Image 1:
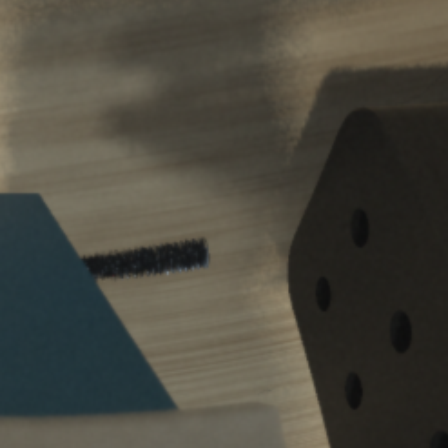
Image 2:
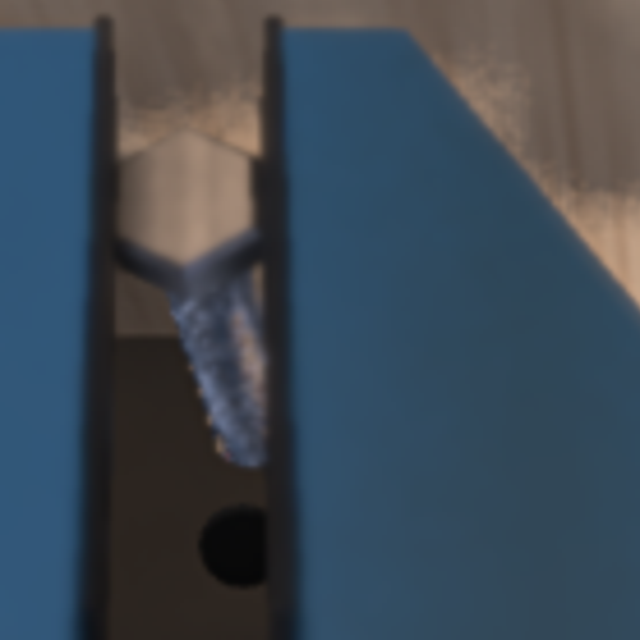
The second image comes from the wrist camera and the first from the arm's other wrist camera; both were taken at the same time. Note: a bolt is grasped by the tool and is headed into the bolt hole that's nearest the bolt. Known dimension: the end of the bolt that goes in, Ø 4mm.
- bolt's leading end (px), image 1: [206, 252]
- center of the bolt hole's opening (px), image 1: [359, 228]
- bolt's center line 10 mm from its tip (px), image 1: [123, 264]
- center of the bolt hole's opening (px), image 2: [242, 545]
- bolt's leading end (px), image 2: [254, 432]
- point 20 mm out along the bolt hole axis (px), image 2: [250, 410]
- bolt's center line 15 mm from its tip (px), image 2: [216, 306]
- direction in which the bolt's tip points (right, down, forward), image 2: [0.14, 0.54, 0.83]
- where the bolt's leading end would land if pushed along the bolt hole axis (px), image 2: [245, 575]
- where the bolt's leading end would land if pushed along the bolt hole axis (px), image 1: [364, 238]
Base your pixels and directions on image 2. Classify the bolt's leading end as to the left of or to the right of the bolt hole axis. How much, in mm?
0.3 mm right
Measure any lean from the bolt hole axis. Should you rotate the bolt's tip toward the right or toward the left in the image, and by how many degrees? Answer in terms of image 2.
Toward the left, 8°
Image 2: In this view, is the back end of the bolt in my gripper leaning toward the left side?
Yes
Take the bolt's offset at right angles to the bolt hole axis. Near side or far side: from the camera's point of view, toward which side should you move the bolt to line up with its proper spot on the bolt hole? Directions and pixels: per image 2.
Far side
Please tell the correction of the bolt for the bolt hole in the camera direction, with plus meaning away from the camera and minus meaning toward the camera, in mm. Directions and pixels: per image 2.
+1.8 mm
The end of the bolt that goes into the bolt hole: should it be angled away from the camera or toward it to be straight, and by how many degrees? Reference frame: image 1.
Away from the camera, 6°
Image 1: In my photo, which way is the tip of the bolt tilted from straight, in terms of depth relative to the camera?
Toward the camera
